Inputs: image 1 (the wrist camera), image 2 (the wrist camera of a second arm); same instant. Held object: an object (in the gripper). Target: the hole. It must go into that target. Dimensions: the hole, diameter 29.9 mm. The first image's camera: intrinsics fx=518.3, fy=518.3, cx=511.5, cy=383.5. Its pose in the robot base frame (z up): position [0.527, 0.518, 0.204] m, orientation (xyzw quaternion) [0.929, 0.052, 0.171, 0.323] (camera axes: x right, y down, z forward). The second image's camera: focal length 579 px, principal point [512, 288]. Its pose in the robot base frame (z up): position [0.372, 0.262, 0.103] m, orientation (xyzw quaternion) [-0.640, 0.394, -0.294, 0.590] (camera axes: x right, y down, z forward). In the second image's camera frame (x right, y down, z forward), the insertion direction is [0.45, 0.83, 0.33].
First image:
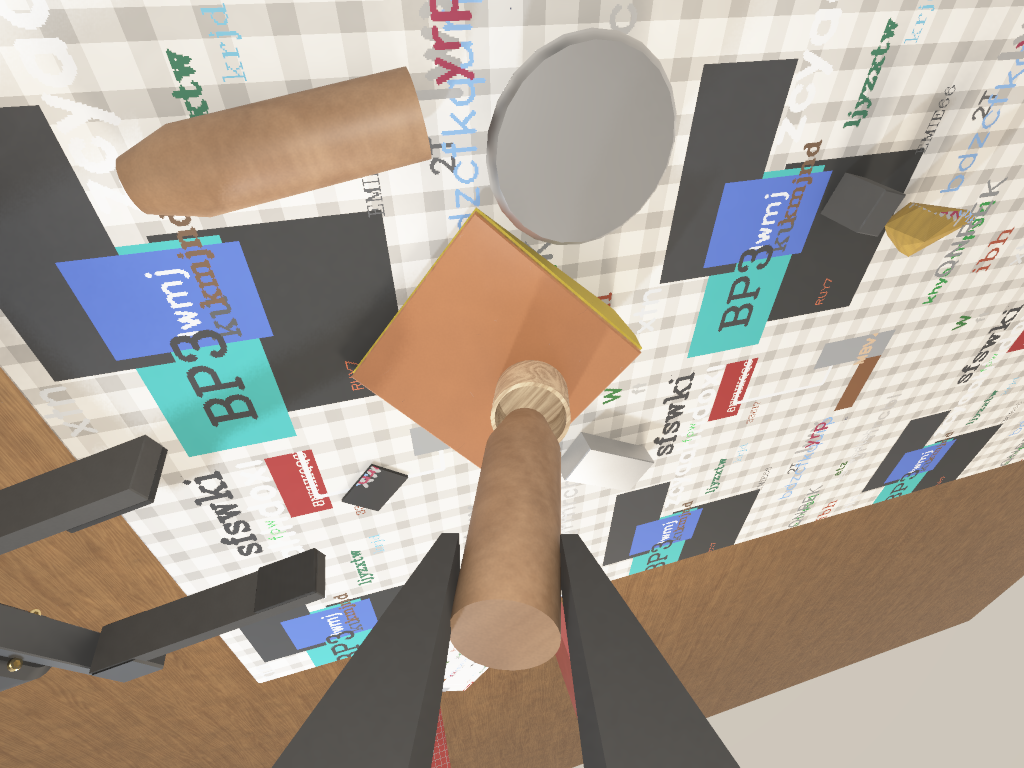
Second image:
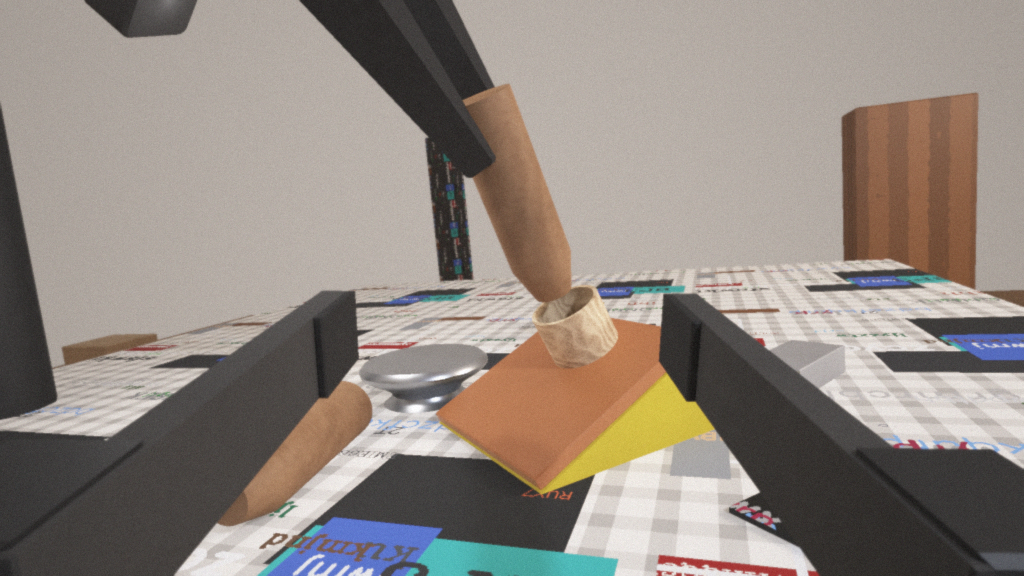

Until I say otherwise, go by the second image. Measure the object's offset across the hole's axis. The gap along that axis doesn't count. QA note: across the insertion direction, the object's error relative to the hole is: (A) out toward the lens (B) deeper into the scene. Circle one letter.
A

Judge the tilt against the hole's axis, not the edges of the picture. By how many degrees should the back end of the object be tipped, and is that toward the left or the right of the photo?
5°, toward the left.

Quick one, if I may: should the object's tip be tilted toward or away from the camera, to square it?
Toward

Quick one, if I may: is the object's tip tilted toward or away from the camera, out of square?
Away

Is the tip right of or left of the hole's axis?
Left
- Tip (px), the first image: [525, 426]
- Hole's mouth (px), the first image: [530, 418]
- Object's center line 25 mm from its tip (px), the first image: [521, 466]
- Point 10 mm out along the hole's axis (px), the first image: [530, 430]
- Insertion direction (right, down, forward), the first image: [0.05, -0.40, 0.91]
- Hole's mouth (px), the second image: [563, 304]
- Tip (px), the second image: [553, 291]
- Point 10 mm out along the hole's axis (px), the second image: [554, 286]
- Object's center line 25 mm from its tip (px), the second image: [534, 244]
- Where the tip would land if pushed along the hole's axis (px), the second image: [561, 307]
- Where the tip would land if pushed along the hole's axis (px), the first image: [526, 416]

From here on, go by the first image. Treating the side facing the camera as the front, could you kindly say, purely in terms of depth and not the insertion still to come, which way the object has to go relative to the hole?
Toward the back

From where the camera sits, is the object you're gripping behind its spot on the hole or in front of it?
In front
